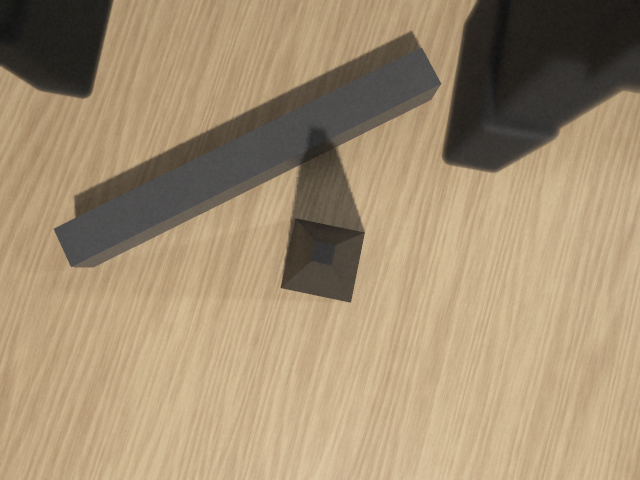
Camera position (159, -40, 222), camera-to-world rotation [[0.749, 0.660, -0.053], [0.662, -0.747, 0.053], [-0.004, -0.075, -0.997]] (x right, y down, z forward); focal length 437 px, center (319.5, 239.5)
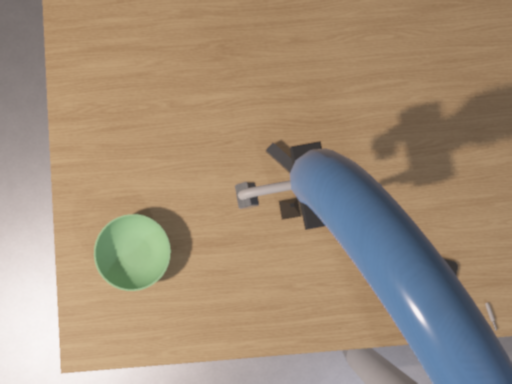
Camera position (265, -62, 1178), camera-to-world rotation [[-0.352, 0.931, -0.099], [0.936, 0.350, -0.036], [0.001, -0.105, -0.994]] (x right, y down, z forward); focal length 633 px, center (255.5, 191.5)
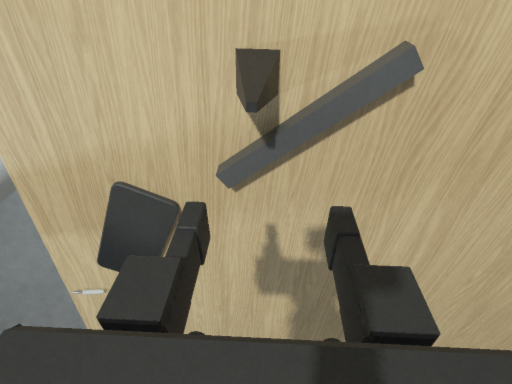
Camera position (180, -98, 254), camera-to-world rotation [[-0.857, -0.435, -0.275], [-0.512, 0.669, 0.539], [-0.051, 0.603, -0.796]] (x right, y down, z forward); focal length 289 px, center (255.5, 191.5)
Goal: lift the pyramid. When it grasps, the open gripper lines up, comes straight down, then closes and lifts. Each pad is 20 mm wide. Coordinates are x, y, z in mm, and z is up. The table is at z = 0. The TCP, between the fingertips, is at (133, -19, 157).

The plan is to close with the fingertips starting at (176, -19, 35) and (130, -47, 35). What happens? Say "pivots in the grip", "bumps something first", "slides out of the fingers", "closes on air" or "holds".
holds
